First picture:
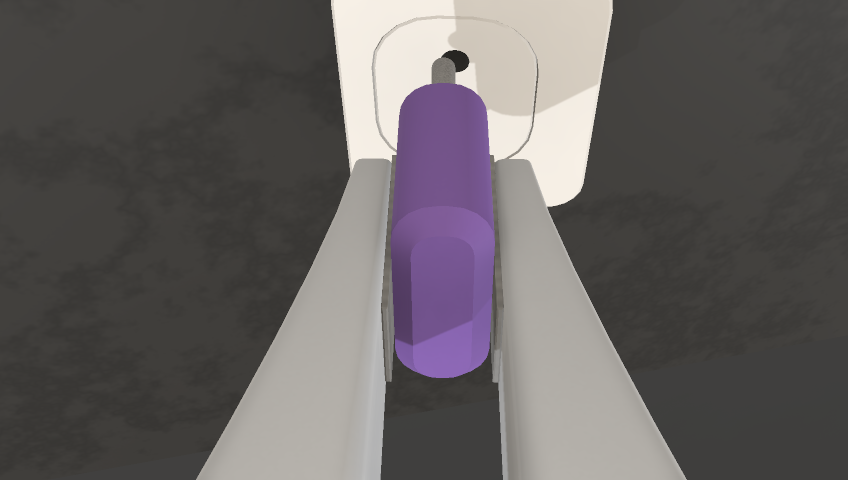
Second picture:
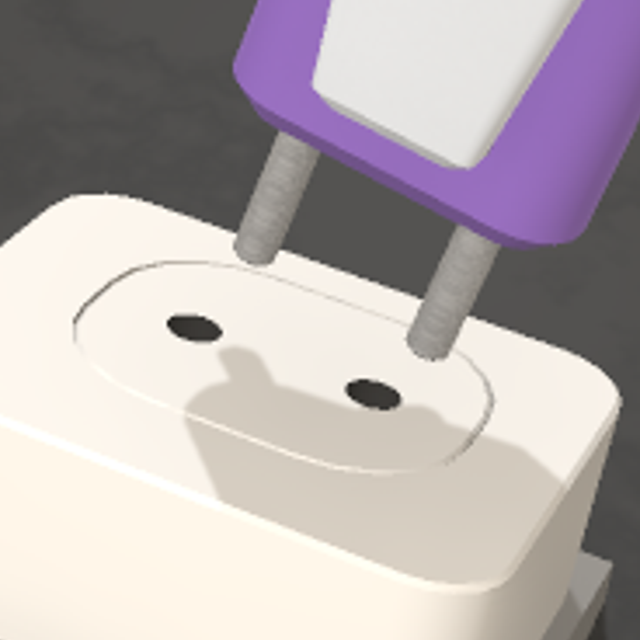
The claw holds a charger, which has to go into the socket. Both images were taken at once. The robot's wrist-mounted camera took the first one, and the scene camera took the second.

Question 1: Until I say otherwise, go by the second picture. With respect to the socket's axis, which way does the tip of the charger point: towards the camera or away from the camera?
away
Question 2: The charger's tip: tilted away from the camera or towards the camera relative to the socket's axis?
away
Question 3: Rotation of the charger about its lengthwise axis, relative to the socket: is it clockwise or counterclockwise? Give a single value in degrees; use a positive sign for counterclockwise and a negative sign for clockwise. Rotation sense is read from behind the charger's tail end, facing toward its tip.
0
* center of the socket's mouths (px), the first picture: (454, 98)
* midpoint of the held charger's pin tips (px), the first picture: (443, 109)
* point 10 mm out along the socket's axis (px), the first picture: (452, 133)
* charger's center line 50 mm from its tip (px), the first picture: (442, 290)
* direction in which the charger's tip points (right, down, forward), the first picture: [0.01, -0.65, 0.76]
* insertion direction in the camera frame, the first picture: [0.06, -0.78, 0.63]
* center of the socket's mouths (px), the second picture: (282, 360)
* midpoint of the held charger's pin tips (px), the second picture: (338, 302)
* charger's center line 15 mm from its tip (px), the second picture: (392, 177)
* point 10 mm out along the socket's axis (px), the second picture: (302, 271)
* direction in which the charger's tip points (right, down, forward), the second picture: [-0.27, 0.80, 0.53]
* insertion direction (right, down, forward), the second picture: [-0.14, 0.89, 0.44]
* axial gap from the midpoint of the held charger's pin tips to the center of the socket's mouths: 7.2 mm
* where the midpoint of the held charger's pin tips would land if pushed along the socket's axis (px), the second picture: (323, 366)
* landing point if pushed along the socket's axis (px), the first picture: (445, 84)
